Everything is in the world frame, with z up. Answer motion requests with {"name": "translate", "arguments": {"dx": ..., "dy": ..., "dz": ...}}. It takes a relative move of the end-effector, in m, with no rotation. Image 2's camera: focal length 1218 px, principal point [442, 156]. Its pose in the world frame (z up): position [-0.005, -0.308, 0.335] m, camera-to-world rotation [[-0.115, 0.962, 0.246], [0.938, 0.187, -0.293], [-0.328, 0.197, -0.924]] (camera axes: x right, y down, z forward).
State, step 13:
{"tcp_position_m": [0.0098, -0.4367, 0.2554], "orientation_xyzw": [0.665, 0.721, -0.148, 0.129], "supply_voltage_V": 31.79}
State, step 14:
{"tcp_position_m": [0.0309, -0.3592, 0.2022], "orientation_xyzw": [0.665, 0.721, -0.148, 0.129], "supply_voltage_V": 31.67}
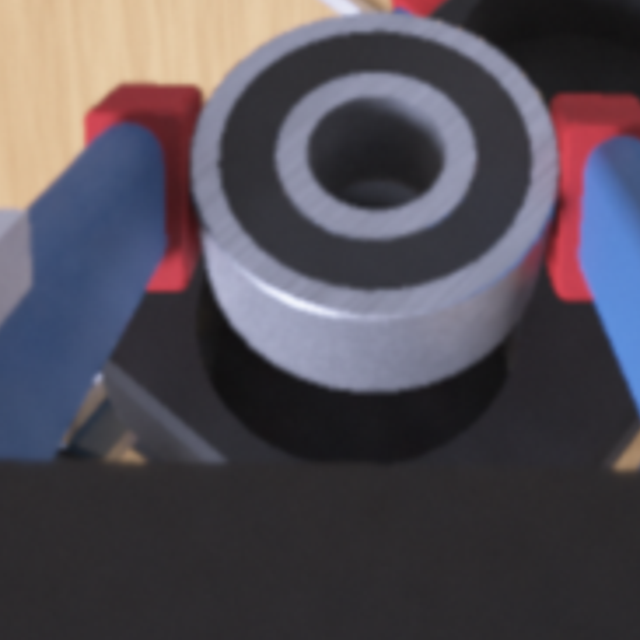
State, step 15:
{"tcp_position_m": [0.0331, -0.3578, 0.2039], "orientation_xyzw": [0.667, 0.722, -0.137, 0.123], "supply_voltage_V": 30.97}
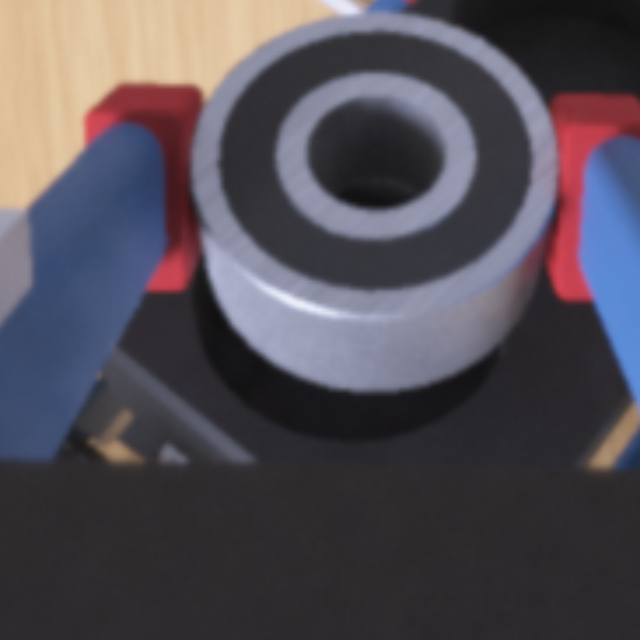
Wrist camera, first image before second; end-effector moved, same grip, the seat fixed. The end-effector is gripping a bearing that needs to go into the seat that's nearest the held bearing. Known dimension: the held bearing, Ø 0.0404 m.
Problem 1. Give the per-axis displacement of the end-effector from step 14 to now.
[0.0022, 0.0014, 0.0017]

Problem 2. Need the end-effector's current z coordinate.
0.2039

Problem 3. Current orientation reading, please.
[0.667, 0.722, -0.137, 0.123]
